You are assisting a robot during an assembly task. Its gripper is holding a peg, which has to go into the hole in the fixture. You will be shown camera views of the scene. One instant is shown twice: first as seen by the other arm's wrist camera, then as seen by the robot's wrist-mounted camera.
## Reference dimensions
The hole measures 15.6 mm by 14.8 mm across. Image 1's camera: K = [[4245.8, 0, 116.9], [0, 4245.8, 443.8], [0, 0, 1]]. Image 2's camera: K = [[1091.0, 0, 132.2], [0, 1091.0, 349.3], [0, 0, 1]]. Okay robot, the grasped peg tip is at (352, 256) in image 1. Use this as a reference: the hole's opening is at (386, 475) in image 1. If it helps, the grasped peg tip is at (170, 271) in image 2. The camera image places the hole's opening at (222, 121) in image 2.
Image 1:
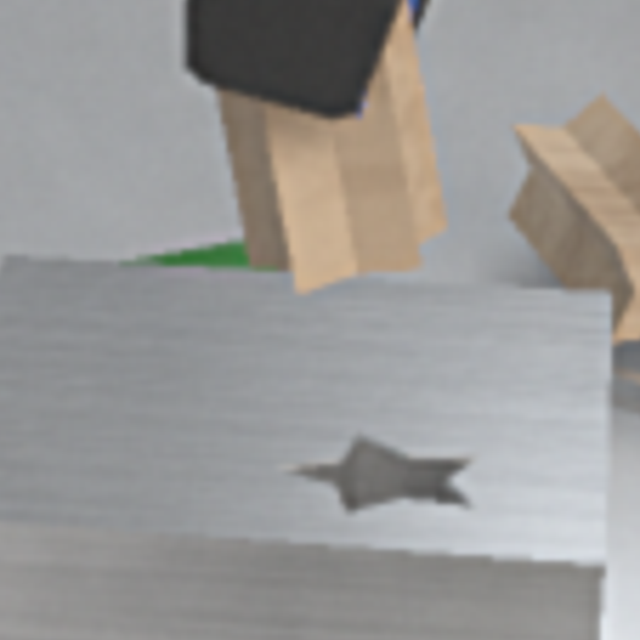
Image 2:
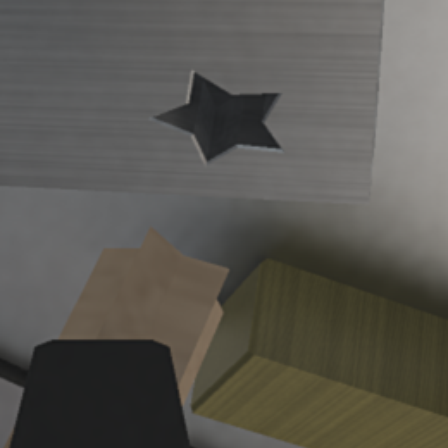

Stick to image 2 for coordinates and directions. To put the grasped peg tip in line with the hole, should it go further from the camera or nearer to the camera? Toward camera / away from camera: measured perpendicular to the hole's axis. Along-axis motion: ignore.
Nearer

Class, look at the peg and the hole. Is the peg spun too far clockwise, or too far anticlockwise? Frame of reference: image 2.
clockwise

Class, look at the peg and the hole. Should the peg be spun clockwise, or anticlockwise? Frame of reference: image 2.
anticlockwise
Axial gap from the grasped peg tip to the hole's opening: 18.7 mm

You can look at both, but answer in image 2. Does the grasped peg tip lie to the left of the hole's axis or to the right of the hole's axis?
Left

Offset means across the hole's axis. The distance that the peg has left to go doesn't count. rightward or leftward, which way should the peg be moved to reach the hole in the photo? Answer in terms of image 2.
rightward

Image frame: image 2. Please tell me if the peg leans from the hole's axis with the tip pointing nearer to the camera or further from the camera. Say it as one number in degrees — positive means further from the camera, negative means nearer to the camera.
-2

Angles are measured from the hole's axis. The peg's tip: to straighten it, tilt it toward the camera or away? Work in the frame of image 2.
Away, by 2°.
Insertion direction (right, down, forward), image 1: [-0.03, 0.93, 0.38]
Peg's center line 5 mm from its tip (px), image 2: (153, 308)
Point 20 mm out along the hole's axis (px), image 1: (399, 229)
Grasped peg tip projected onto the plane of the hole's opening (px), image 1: (340, 487)
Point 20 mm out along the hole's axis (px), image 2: (196, 268)
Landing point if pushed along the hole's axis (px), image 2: (195, 137)
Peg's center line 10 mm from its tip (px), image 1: (328, 130)

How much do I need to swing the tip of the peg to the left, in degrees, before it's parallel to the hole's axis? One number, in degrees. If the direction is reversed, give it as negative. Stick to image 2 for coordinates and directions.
13

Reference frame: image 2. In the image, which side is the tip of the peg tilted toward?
Right

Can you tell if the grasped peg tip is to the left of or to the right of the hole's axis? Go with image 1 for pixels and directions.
Left

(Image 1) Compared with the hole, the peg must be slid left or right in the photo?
Right
